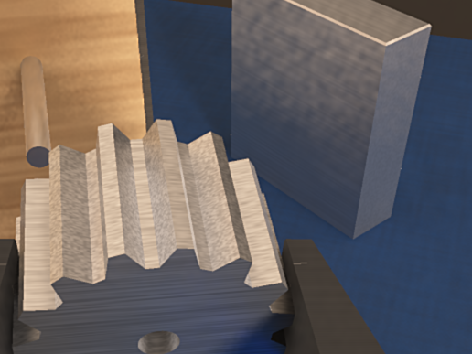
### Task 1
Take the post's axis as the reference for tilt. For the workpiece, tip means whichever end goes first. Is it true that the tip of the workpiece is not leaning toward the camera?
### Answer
No

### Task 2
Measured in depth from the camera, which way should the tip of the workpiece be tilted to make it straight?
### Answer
Away from the camera

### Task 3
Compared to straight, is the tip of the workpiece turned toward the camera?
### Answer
Yes

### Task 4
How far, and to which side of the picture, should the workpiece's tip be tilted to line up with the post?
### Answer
4° to the left

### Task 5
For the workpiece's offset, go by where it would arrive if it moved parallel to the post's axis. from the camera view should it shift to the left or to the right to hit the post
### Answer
to the left

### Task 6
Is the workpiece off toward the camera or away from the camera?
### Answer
toward the camera
